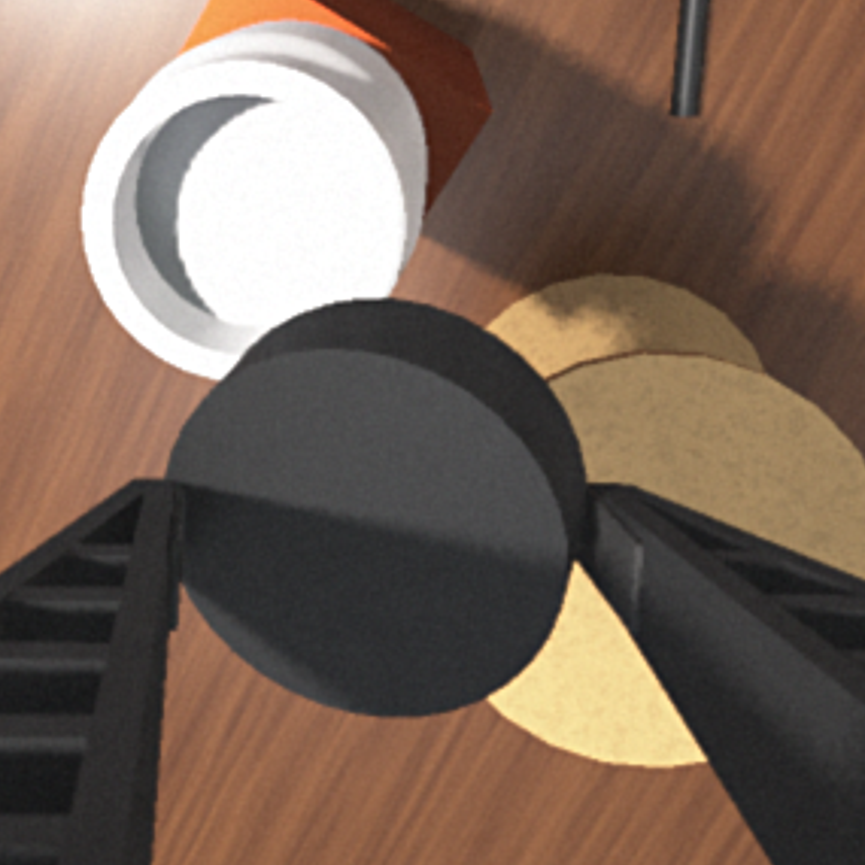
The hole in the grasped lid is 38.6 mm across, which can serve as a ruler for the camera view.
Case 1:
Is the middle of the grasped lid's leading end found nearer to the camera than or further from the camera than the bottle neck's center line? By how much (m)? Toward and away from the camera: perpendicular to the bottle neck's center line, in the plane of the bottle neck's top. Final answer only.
Further, 0.0210 m
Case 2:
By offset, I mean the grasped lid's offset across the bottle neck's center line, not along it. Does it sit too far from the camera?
Yes.
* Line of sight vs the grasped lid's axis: 31.1 deg
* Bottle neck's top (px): x=240, y=228
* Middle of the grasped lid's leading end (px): x=391, y=476
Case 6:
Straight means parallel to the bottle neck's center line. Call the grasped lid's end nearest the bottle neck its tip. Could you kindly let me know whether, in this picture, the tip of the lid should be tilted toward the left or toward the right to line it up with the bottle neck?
The tip should be tilted toward the left.
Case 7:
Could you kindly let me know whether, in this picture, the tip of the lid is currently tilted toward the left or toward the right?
The tip is tilted toward the right.
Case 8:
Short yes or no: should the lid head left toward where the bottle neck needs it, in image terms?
Yes
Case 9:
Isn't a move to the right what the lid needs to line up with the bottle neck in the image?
No
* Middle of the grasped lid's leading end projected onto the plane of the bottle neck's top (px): x=392, y=456
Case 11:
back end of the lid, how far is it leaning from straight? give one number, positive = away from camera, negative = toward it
+10.4°
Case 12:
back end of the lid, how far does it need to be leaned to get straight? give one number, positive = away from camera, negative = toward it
-10.4°
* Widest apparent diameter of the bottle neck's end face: 312 px
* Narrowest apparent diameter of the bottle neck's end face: 303 px
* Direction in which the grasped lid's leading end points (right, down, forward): [0.35, -0.38, 0.86]
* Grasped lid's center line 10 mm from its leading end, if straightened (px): x=388, y=510
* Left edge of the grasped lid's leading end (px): x=216, y=406
